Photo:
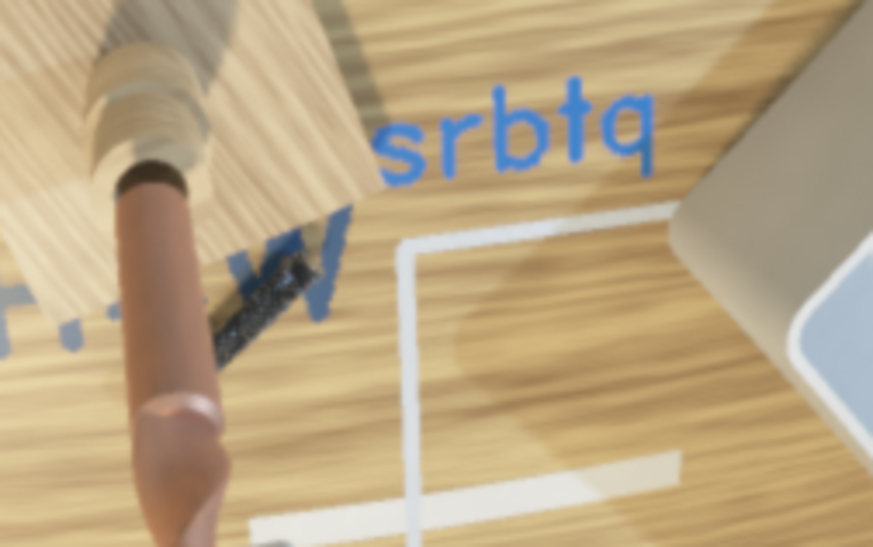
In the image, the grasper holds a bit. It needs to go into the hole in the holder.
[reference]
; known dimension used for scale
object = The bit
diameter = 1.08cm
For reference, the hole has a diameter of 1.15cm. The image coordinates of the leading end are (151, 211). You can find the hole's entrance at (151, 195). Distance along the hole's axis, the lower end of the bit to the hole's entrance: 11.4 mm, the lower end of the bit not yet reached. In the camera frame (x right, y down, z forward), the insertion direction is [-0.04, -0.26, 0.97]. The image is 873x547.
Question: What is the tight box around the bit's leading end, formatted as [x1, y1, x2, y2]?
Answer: [121, 185, 181, 236]

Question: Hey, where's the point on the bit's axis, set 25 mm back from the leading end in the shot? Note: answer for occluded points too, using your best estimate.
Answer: (164, 320)

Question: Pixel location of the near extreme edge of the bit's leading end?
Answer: (149, 185)

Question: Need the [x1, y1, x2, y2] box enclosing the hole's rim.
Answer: [113, 159, 189, 231]

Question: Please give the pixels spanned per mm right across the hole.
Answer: 6.7

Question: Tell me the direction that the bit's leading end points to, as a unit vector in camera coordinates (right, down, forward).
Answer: [-0.08, -0.47, 0.88]

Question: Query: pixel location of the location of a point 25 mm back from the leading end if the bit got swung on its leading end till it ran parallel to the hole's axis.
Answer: (157, 279)

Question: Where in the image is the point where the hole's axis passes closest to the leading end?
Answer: (153, 221)

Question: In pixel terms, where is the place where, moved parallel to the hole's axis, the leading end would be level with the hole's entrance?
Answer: (149, 185)

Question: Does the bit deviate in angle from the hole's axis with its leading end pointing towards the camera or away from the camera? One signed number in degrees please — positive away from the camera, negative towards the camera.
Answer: -13

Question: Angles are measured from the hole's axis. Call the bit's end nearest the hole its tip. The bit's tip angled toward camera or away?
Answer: toward

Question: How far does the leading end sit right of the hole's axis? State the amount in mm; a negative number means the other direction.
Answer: -0.2

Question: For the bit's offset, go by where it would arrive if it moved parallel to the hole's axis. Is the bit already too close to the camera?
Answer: Yes
